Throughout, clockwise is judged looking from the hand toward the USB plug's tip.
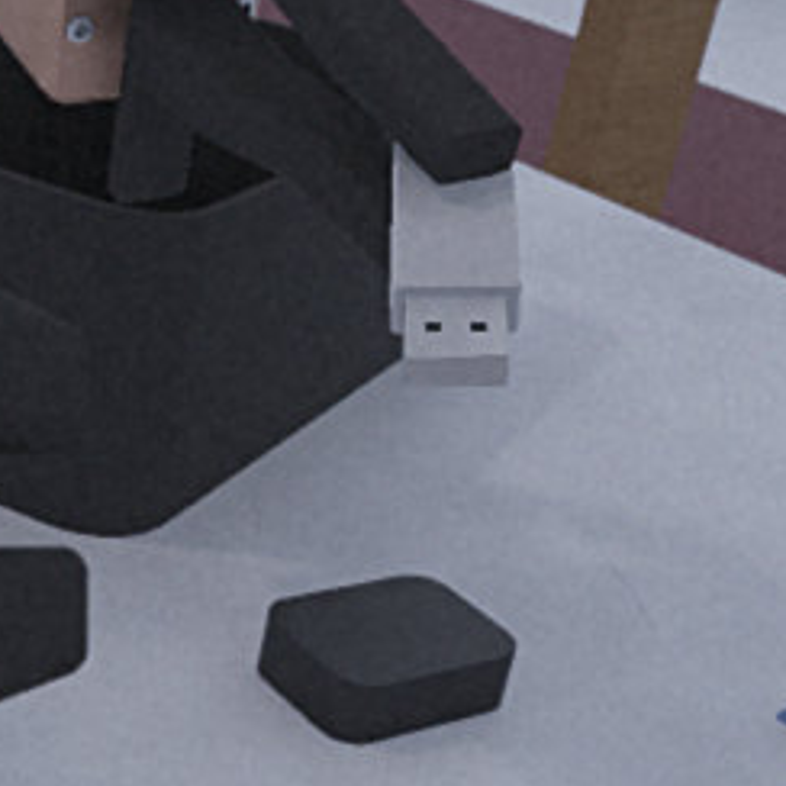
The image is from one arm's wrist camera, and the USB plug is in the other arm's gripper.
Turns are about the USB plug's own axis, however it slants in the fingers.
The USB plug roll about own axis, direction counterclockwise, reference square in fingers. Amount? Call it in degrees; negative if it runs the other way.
-12
